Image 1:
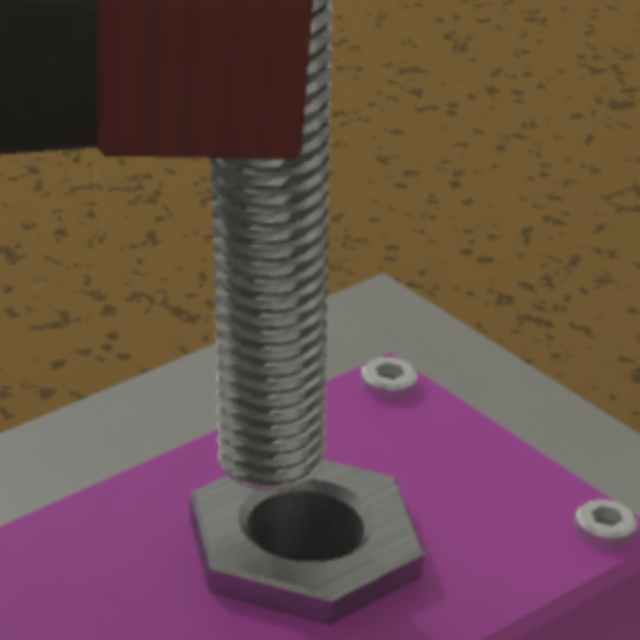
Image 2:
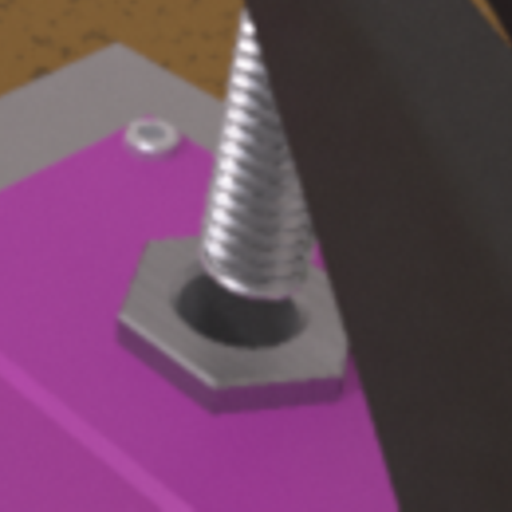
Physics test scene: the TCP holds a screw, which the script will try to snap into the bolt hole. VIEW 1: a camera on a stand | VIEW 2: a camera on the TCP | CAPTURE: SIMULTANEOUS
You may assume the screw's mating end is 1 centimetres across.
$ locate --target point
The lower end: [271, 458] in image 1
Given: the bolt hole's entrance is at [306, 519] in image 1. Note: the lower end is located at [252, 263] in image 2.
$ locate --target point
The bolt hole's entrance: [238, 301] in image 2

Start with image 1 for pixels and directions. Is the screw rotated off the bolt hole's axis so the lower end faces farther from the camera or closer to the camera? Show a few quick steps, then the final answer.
If it were straight, the screw would be seen about 54° from end-on
It's seen about 49° from end-on
Its top leans 54 - 49 = 5° closer to the camera, so its lower end points farther from the camera
Final answer: farther
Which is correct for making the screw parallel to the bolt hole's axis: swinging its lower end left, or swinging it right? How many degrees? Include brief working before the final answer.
Lower end at [271, 458]
20 mm back along its center line: [270, 281]
If it were straight, that would be at [285, 270]
The difference has a component of 14.0 px left
At about 11.66 px/mm, that's 14.0 / 11.66 = 1.2 mm
Its top leans asin(1.2 / 20) = 3° that way, so its lower end points right
Final answer: 3 deg left
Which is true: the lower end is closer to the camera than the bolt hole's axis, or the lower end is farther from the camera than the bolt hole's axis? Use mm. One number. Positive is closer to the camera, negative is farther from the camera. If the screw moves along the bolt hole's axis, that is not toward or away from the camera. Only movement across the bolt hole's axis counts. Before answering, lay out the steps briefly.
Image 1: lower end at [271, 458], bolt hole at [306, 519]
Image 2: lower end at [252, 263], bolt hole at [238, 301]
Let g be the gap along the axis, d the offset away from image 1's camera, and s the offset to the right in image 1
s ≈ -3.7 mm
In image 1 it looks 5.3 mm out along the axis: 0.79 g + 0.61 d + 0.01 s = 5.3
In image 2 it looks 0.9 mm across the axis (right is positive): -0.99 d - 0.15 s = 0.9
Solving: g = 7.0 mm, d = -0.3 mm
Final answer: 0.3
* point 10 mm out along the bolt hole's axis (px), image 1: [314, 432]
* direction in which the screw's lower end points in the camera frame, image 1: [0.03, 0.70, 0.71]
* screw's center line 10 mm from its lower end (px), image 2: [270, 172]
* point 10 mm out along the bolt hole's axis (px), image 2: [245, 208]
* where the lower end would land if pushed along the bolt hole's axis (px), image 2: [247, 328]
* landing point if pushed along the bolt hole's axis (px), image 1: [267, 518]
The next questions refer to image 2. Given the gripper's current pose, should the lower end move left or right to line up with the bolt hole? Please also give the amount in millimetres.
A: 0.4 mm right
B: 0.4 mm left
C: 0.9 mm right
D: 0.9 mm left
D
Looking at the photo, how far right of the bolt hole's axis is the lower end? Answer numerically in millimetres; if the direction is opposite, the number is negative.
0.9
